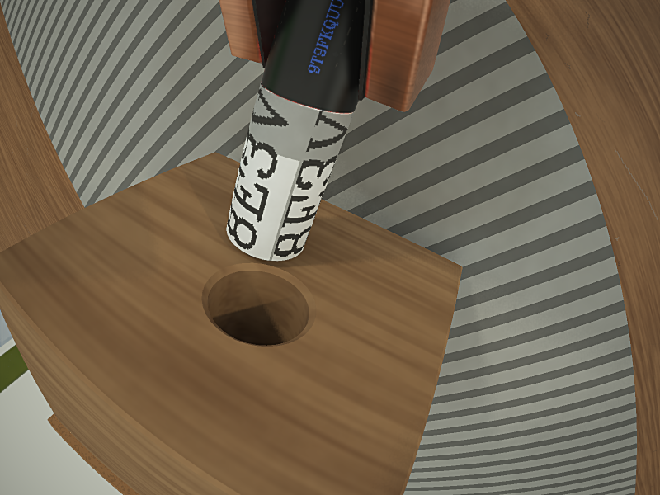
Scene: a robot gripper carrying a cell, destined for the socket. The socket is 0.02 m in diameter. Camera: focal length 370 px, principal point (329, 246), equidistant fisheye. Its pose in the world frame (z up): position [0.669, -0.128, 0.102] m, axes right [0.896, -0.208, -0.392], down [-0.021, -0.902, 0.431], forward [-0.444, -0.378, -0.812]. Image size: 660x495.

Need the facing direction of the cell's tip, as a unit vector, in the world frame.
[-0.55, -0.84, 0.00]
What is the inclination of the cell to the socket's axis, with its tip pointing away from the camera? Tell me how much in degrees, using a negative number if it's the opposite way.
+1
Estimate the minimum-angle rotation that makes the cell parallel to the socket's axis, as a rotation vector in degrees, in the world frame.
[0, 0, 3]
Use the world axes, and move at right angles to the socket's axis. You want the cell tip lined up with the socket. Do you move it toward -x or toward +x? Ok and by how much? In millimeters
+x, 8.1 mm
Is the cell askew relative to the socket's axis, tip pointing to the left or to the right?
Left
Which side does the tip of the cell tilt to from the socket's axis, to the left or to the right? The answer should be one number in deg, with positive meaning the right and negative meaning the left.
-3
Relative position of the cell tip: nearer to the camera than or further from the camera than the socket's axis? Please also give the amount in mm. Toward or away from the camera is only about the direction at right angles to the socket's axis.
Further, 18.9 mm
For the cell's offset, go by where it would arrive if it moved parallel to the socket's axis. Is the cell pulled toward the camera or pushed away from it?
pushed
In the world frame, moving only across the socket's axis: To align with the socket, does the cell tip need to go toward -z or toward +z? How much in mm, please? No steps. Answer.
+z, 16.5 mm
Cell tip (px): (265, 235)
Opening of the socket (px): (259, 300)
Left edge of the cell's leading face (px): (227, 225)
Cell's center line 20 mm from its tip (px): (288, 157)
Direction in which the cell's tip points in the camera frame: [-0.32, 0.77, 0.56]
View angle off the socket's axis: 46°
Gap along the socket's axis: 2.1 mm
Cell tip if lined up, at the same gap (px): (261, 292)
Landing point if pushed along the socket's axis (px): (264, 242)
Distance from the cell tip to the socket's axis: 19.0 mm
